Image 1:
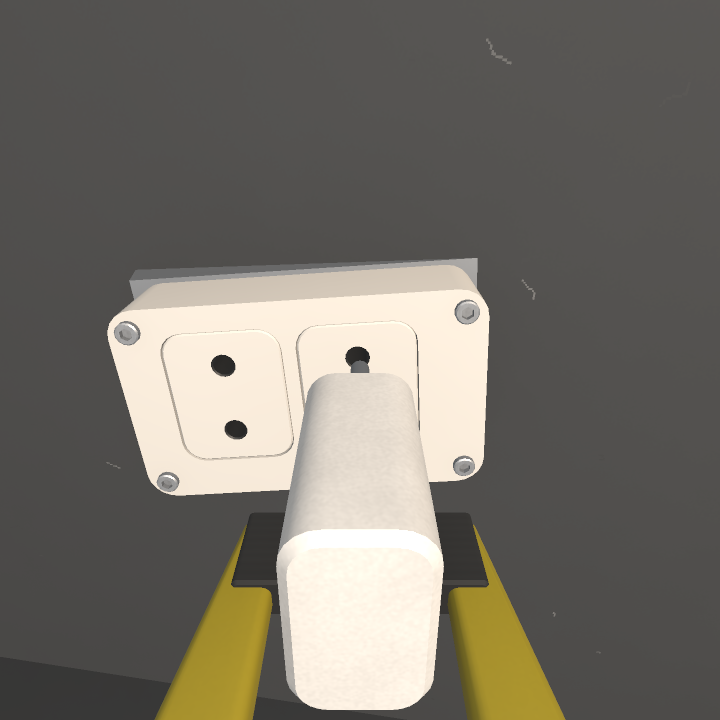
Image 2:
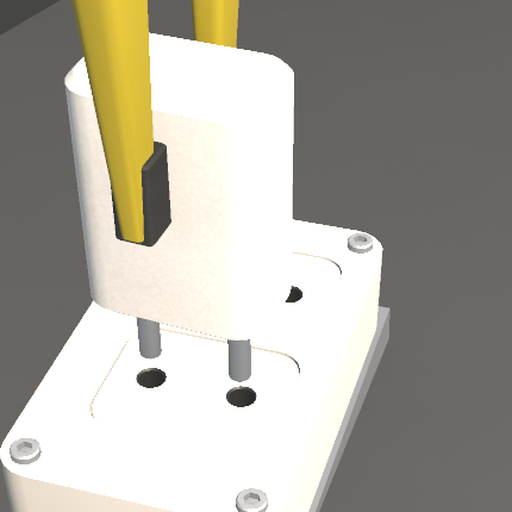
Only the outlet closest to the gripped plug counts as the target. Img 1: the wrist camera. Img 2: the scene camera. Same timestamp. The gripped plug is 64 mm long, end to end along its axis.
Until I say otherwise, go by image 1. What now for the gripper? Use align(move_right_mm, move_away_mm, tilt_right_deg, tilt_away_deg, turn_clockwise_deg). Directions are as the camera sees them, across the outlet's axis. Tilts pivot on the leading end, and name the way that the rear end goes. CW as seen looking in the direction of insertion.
align(0.0, 0.0, 0, 0, -4)
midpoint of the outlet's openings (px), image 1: (360, 391)
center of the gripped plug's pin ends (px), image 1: (360, 402)
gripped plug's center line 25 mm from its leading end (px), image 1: (360, 463)
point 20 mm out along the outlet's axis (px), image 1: (360, 434)
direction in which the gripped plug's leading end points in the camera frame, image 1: [0.00, -0.43, 0.90]
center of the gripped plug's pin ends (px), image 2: (194, 364)
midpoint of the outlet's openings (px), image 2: (195, 387)
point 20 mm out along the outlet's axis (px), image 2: (191, 309)
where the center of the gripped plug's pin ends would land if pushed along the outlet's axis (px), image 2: (196, 387)
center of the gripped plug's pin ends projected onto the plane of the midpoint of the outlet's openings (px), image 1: (360, 391)

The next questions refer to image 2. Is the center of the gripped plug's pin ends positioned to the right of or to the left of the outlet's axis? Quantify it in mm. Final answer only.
0 mm
